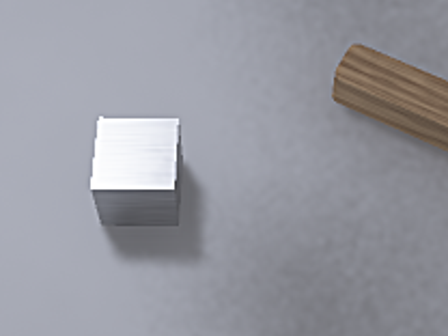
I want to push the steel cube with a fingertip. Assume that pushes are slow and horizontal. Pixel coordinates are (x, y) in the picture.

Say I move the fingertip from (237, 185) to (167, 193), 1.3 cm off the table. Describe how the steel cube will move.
It slides, and turns clockwise by about 15° (seen from above).

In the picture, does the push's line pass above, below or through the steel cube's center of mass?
Below it

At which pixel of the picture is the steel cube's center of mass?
(139, 172)

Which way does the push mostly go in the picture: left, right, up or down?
left
